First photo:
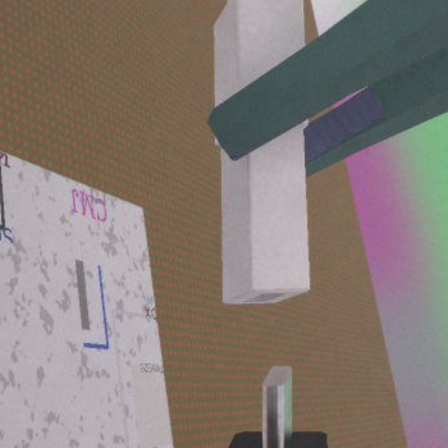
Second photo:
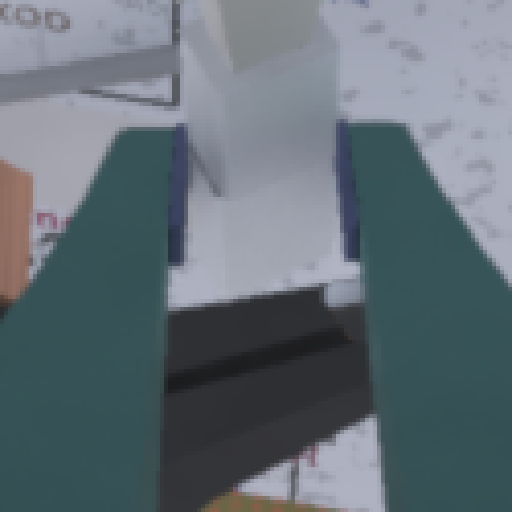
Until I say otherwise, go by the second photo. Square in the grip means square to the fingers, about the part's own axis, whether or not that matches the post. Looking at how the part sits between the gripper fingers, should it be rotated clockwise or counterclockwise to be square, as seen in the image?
Clockwise
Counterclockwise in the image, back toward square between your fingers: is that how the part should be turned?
No
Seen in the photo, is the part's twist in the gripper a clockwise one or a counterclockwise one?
It's a counterclockwise twist.
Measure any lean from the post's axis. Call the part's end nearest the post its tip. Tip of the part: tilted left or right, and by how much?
Left by 16.8°
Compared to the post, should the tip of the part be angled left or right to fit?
Right.
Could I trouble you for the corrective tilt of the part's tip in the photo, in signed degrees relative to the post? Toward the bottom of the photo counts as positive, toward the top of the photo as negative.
-4.7°
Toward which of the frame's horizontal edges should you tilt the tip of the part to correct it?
Toward the top edge
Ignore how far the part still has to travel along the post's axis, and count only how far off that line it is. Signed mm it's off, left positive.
8.5 mm
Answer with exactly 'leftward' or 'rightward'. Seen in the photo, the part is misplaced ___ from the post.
leftward
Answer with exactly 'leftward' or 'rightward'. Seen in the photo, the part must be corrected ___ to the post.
rightward
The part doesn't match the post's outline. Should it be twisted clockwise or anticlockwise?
clockwise
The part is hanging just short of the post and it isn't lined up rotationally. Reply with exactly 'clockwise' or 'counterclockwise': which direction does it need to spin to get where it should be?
clockwise
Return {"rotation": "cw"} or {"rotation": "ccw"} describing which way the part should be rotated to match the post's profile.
{"rotation": "cw"}
